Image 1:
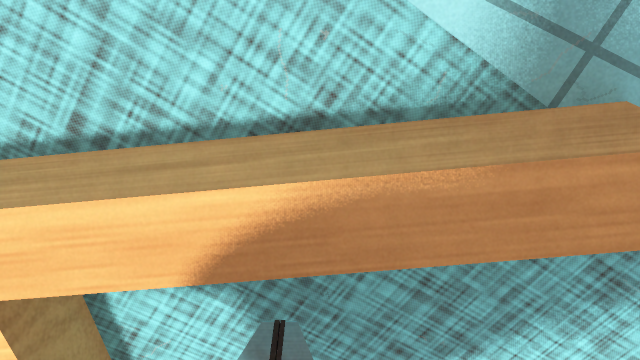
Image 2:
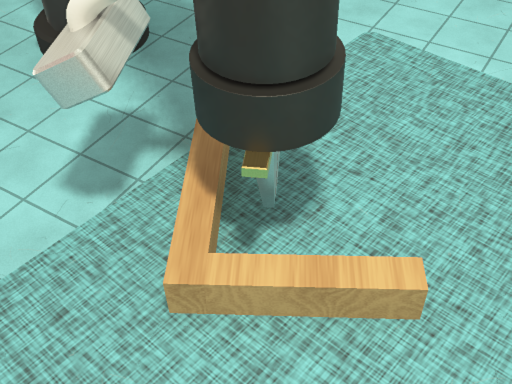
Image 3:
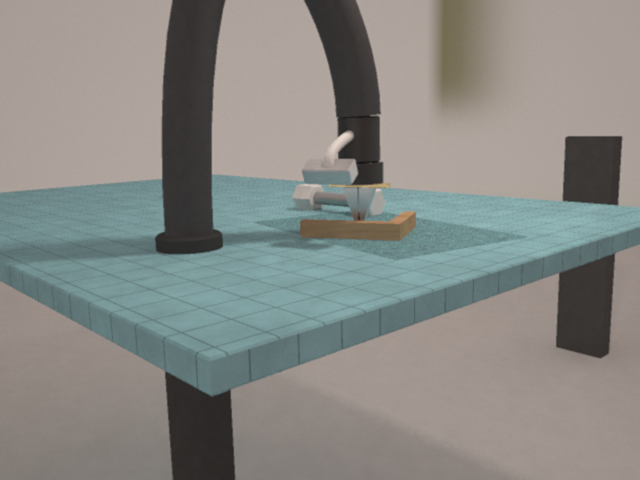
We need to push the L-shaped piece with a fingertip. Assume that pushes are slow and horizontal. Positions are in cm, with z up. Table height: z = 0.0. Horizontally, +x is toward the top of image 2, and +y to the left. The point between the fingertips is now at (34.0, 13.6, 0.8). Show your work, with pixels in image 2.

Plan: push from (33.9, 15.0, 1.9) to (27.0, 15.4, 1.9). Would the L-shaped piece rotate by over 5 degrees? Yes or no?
Center of mass: (244, 227)
Path: (244, 189) to (234, 293)
Looking along the push, its line passes 0.1 cm right of the center of mass.
That leaves almost no lever to turn it.
Answer: No
